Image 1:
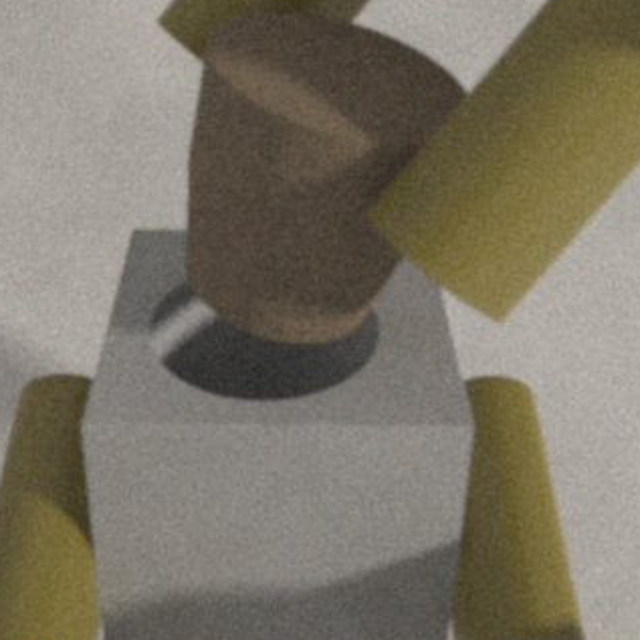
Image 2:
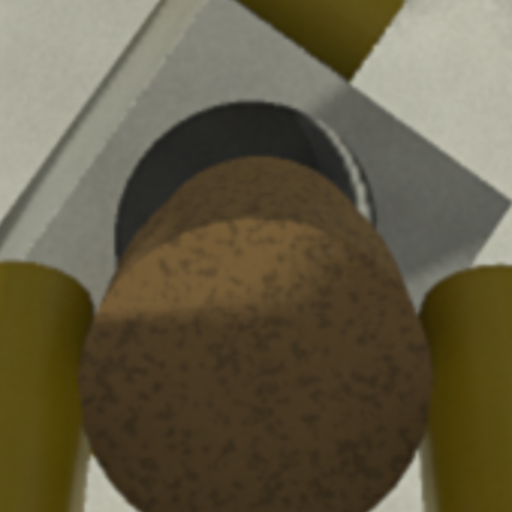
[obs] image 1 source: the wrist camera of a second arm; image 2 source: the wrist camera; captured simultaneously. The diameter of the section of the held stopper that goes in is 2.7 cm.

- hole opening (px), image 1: [264, 324]
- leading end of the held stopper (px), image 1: [278, 278]
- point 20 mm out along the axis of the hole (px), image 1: [265, 175]
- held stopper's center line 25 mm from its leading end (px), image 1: [335, 93]
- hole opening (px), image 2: [248, 234]
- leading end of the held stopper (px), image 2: [258, 264]
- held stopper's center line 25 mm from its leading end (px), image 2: [256, 374]
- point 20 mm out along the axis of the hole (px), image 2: [286, 275]
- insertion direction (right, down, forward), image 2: [-0.22, 0.00, 0.97]
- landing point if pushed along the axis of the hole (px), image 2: [248, 253]
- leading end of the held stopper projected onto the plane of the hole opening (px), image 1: [278, 319]

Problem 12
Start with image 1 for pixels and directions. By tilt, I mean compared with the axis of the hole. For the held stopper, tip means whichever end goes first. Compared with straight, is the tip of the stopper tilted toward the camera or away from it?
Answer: The tip is tilted 4° away from the camera.

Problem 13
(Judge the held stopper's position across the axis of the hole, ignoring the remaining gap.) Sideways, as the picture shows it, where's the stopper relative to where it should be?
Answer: Too far right

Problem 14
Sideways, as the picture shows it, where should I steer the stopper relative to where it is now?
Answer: Further left

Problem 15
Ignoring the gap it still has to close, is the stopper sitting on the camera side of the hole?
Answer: No

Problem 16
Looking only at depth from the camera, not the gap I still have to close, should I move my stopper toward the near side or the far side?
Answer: Toward the near side.
